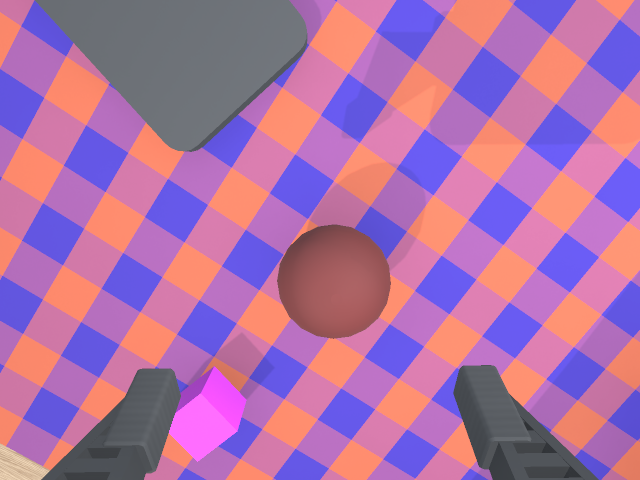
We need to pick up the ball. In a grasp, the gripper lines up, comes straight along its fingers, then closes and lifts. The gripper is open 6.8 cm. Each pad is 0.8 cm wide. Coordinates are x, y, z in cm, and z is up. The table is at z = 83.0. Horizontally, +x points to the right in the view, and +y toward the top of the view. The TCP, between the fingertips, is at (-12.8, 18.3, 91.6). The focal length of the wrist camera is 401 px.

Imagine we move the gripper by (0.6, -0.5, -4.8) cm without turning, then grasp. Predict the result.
It slips out of the fingers as they lift.
